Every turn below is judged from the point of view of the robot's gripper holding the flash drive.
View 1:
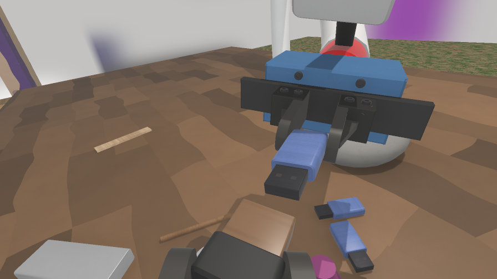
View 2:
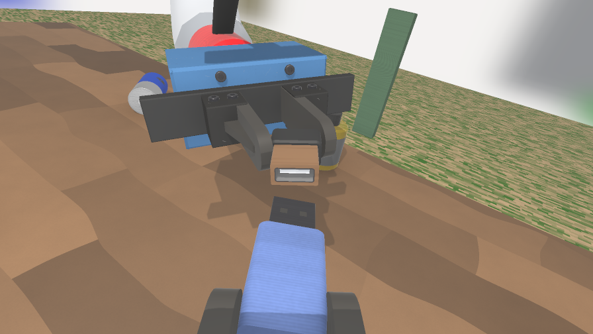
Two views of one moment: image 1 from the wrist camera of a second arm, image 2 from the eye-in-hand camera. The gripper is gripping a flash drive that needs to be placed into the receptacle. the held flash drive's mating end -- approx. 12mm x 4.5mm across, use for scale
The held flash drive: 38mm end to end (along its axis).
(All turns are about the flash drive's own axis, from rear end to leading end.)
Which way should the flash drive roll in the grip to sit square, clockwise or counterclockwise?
Counterclockwise
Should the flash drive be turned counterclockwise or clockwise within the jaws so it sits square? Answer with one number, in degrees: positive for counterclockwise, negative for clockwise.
8
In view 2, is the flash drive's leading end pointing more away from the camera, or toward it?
Away
